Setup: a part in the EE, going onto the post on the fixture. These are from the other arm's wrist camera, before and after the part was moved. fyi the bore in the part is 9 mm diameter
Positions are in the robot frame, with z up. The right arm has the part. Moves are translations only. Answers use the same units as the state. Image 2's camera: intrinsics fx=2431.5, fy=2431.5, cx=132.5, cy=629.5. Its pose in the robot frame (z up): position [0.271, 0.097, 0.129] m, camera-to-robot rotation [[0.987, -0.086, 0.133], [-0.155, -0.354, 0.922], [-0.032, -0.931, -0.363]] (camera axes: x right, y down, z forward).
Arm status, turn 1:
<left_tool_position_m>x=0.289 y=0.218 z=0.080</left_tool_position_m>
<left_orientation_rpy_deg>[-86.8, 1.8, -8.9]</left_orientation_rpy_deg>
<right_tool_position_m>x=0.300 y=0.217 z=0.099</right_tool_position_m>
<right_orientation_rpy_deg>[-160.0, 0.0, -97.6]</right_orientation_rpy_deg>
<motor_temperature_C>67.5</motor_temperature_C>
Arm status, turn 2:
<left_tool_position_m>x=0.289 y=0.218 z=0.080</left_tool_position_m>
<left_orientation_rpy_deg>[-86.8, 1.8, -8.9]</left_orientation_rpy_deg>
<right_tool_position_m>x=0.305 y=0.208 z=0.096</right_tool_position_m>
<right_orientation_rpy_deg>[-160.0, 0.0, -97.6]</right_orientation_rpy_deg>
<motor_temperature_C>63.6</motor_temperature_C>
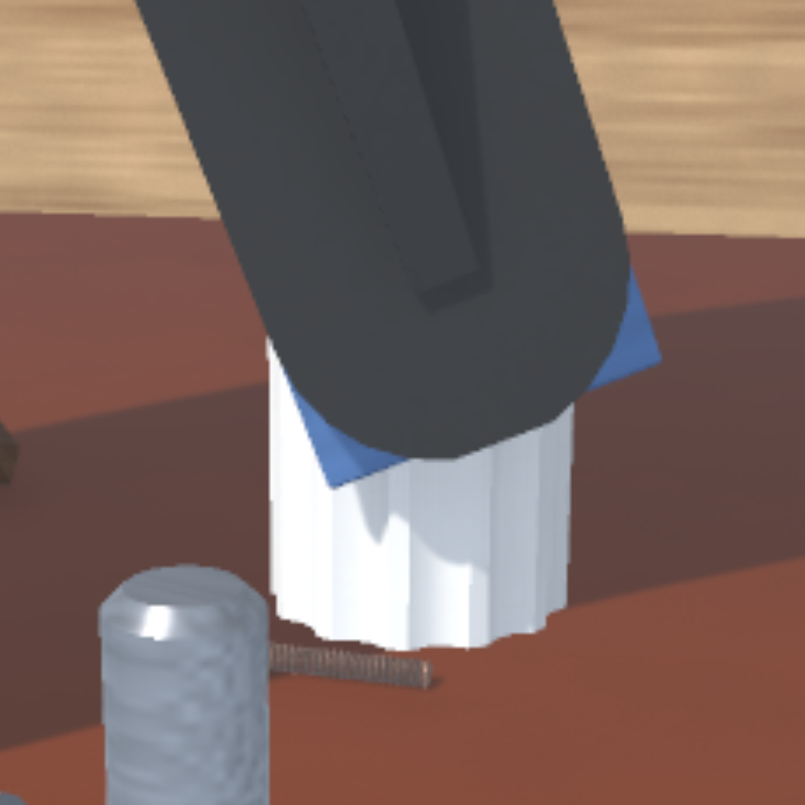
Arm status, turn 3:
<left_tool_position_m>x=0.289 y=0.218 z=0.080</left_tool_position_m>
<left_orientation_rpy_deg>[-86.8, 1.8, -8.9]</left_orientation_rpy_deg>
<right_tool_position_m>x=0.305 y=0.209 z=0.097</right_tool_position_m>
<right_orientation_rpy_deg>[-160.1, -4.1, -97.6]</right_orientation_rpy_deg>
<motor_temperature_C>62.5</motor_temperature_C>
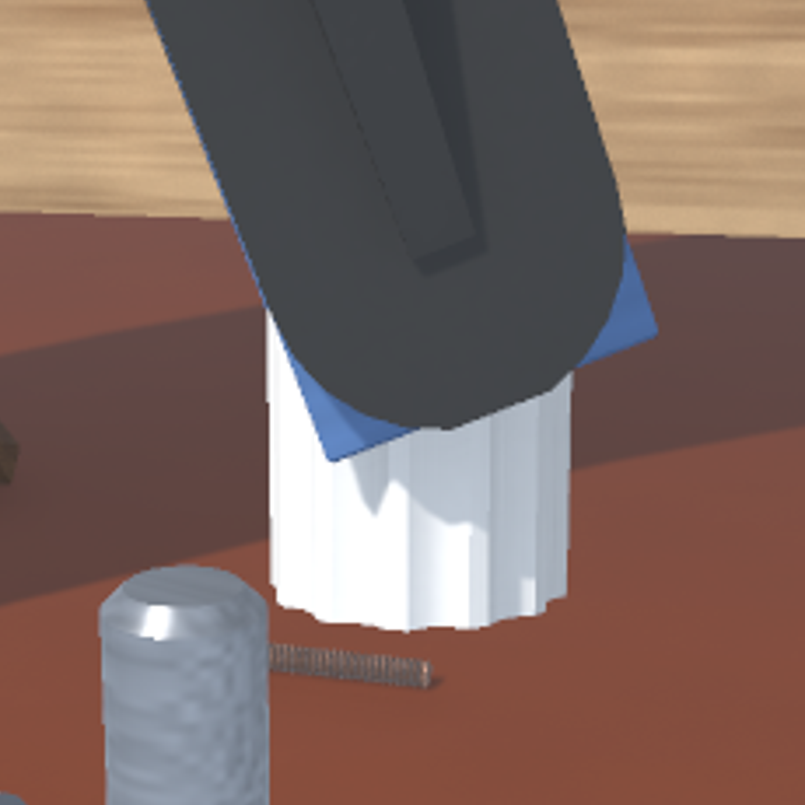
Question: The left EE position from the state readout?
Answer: x=0.289 y=0.218 z=0.080
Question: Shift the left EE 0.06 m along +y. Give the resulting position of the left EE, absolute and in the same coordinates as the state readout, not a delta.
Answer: x=0.289 y=0.278 z=0.080
